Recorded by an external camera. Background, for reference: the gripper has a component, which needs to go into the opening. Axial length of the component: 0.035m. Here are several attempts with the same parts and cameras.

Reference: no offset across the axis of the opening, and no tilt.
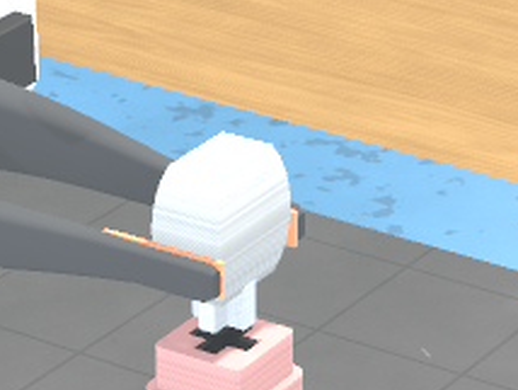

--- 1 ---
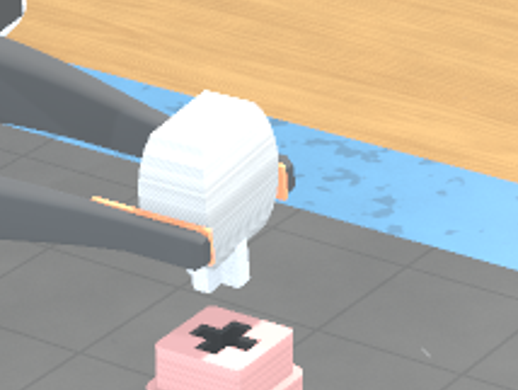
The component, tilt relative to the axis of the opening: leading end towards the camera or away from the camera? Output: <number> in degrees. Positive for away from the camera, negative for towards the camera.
6
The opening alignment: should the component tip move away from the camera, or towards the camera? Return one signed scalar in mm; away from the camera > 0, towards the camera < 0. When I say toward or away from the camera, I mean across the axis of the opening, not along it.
-2.1
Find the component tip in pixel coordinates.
(218, 276)
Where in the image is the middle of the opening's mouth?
(224, 337)

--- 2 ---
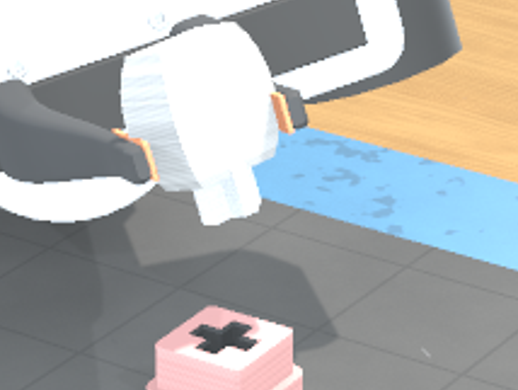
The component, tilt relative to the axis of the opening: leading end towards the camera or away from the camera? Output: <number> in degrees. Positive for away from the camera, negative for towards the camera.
-14
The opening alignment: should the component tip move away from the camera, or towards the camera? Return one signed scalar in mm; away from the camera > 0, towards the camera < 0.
-3.4
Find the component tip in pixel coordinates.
(233, 214)
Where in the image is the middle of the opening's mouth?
(224, 337)

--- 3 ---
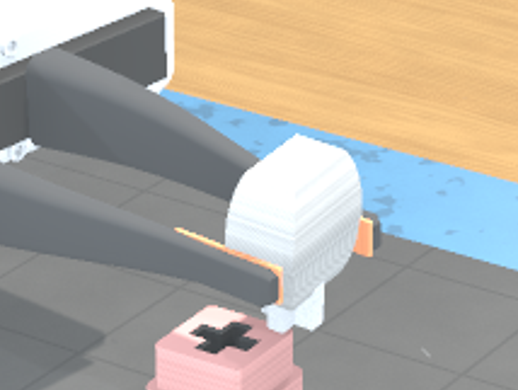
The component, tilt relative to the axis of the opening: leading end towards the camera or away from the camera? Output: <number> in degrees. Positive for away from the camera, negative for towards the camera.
5
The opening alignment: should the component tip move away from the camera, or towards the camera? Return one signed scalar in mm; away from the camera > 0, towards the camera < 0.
-4.2
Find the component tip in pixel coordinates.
(291, 317)
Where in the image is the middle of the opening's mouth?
(224, 337)

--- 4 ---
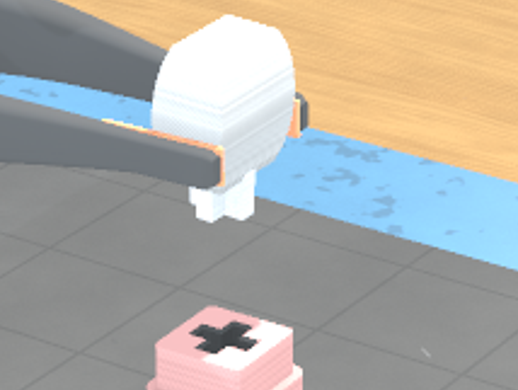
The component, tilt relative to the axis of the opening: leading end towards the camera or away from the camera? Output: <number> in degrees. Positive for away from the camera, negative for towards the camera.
2
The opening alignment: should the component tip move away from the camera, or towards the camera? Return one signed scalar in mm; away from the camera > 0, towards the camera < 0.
0.0
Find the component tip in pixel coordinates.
(221, 209)
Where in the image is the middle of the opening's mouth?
(224, 337)
